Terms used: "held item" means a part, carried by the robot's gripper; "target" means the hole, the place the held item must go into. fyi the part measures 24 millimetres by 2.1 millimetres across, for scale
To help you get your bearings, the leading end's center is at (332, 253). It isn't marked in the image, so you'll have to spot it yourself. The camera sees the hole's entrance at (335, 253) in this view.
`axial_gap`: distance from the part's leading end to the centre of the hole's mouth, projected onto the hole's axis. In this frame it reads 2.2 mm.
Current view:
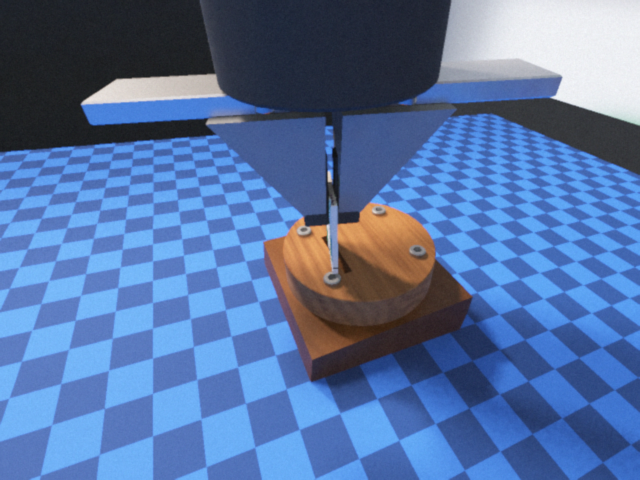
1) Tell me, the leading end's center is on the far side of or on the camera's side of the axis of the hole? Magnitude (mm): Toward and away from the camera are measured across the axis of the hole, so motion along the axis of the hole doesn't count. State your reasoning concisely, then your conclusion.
Leading end at (332, 253), hole at (335, 253)
Gap along the axis ≈ 2.2 mm
Pushed straight in, it lands at (332, 257)
Its miss has a component of 4.3 px towards the camera
Scale that way ≈ 1.59 px/mm
Offset = 4.3 / 1.59 = 2.7 mm
=> Camera's side, 2.7 mm
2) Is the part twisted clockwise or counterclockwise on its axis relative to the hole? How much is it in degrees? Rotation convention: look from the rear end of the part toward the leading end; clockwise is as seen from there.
Clockwise, 17°
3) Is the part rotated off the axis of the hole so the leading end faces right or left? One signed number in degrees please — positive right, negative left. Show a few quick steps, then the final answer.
Leading end at (332, 253)
30 mm back along its center line: (330, 191)
If it were straight, that would be at (330, 191)
The difference has a component of 0.0 px right
At about 2.76 px/mm, that's 0.0 / 2.76 = 0.0 mm
Its rear end leans asin(0.0 / 30) = 0° that way
=> 0
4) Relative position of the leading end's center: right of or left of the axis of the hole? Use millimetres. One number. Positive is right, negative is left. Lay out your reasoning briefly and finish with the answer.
Leading end at (332, 253), hole at (335, 253)
Gap along the axis ≈ 2.2 mm
Pushed straight in, it lands at (332, 257)
Its miss has a component of 3.5 px left
Scale that way ≈ 2.36 px/mm
Offset = 3.5 / 2.36 = 1.5 mm
=> -1.5
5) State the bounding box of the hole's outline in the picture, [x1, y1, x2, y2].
[320, 235, 352, 273]
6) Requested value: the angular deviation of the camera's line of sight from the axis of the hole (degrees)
48°
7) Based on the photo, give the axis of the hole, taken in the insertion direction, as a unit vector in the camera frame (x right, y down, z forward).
[0.03, 0.79, 0.61]
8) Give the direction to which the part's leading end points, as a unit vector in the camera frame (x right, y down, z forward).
[0.03, 0.79, 0.61]
